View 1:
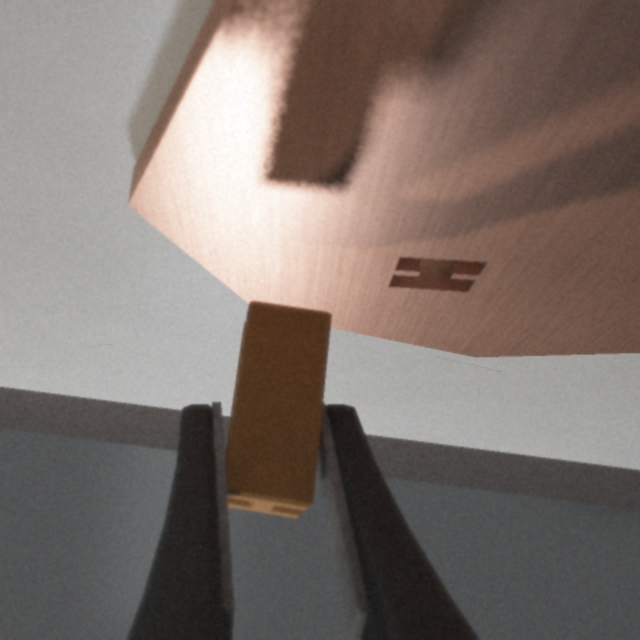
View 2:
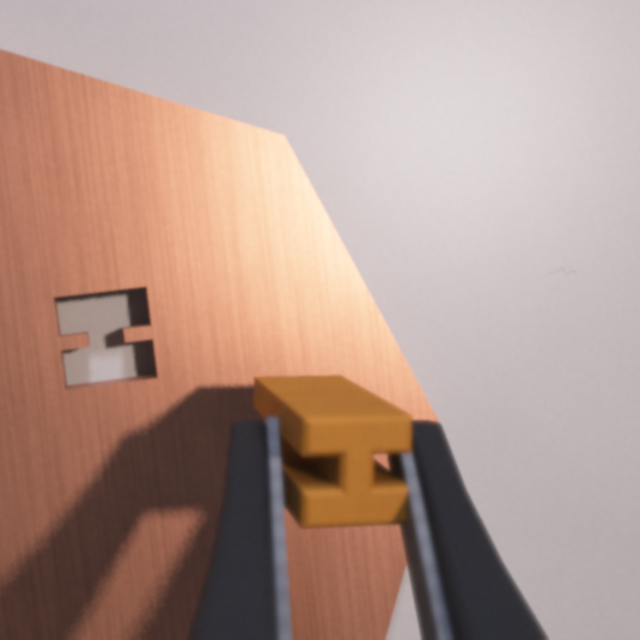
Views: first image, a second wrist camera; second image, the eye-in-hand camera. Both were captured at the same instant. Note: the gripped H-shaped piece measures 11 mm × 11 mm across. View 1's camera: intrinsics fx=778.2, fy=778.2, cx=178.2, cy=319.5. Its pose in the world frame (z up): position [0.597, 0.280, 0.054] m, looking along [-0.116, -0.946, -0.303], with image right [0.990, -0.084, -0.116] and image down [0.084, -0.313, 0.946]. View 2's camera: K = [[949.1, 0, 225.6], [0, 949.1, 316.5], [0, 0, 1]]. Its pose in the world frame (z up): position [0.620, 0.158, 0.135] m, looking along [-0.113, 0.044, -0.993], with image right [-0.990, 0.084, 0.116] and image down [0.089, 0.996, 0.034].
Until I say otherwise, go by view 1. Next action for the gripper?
Swing the gripped H-shaped piece's back end 4° away from the camera, pivoting on its leading end. Twist it 7° counterclockwise, as seen from its back end. Move the gripped H-shaped piece 21.1 mm right and 14.1 mm away from the camera. Then push it straight in.
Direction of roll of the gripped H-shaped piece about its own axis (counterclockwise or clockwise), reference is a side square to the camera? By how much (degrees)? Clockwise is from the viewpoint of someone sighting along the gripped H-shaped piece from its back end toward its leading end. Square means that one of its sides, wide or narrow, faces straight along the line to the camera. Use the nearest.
Clockwise, 5°
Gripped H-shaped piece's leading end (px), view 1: (285, 319)
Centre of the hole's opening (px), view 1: (435, 275)
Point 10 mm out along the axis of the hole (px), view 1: (434, 336)
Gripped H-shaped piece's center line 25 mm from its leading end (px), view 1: (263, 499)
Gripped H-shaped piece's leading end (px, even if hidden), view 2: (296, 418)
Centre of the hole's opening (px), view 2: (105, 338)
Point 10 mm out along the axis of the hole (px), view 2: (105, 342)
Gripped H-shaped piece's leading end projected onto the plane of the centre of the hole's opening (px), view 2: (278, 405)
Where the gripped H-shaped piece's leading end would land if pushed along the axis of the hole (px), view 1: (292, 233)
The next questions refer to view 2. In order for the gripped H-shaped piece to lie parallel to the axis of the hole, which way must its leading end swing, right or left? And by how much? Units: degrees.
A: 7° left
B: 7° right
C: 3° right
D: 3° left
C
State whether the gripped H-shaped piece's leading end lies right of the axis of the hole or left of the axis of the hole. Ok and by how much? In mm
Right, 23.5 mm
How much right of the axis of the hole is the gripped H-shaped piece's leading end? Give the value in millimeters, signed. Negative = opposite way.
23.5
